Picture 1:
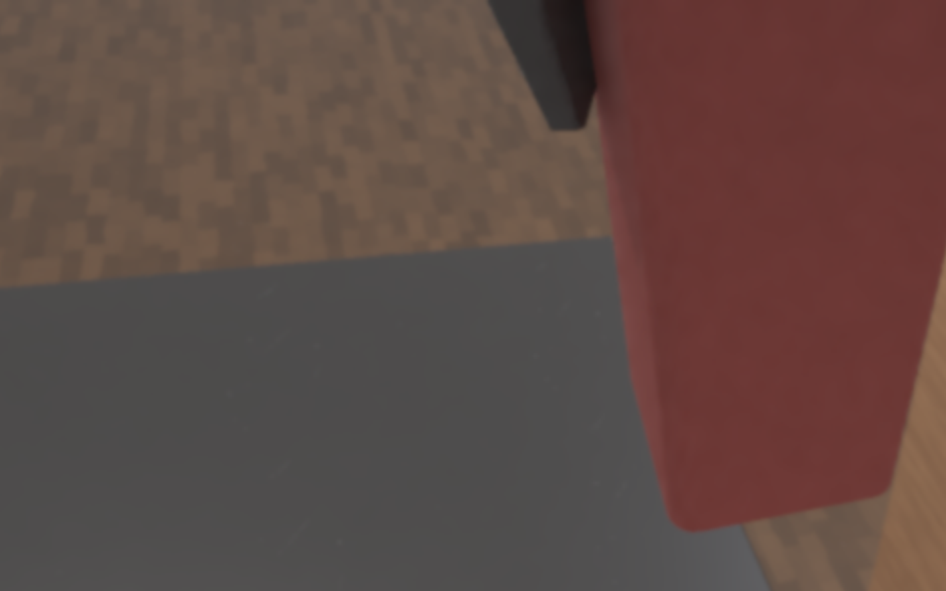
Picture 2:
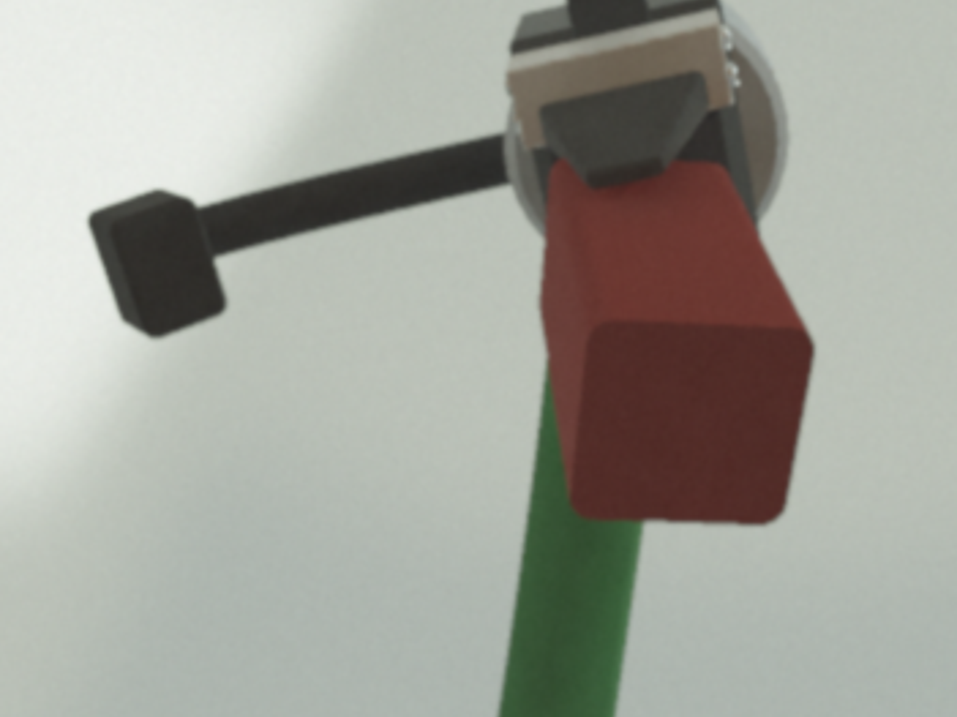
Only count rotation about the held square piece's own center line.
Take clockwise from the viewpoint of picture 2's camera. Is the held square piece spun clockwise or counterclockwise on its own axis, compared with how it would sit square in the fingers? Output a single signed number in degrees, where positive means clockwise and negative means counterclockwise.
+17

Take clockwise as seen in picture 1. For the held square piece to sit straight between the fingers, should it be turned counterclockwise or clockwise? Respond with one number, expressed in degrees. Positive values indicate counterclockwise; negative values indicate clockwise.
-17

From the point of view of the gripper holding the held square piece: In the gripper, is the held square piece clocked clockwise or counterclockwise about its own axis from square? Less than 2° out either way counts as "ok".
Counterclockwise

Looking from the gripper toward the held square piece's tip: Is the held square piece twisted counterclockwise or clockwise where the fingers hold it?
Counterclockwise
